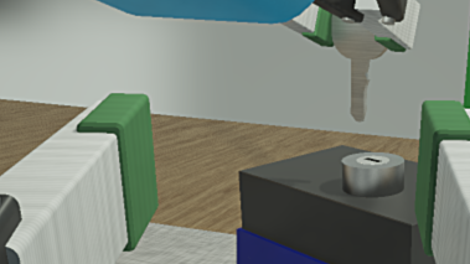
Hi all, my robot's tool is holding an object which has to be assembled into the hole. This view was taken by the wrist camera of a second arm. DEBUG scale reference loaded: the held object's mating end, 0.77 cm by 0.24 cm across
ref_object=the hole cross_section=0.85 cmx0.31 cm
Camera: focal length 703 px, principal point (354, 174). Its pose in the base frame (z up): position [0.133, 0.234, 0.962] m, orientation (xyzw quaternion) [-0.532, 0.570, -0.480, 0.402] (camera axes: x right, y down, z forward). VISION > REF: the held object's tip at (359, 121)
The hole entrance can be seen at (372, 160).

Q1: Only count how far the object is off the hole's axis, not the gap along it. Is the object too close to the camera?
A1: No.

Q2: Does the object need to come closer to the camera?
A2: Yes.

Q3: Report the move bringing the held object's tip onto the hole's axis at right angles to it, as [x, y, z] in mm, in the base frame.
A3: [-6.1, -4.5, 0.0]

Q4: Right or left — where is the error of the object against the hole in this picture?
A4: Left

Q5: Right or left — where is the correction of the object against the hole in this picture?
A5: Right

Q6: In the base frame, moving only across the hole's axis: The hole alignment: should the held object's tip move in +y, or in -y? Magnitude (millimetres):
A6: -y, 5 mm

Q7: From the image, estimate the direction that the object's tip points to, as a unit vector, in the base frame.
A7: [0.03, -0.04, -1.00]

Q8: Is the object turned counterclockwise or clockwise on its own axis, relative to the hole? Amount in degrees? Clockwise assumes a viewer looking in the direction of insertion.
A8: Unclear from this view: somewhere between 10° clockwise and 22° counterclockwise. I'd look again from closer, or from another side.

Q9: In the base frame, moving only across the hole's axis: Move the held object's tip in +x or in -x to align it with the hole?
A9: -x

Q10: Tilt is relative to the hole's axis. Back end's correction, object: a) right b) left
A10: b

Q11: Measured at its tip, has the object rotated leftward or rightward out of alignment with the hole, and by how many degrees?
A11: Leftward, 2°

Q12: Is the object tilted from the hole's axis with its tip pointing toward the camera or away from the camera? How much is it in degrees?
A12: Toward, 2°
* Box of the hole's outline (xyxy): [363, 157, 382, 162]
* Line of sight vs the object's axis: 80°
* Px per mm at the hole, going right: 2.4

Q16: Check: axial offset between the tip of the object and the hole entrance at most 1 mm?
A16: No
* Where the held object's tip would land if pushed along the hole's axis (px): (360, 156)
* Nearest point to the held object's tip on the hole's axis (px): (372, 124)
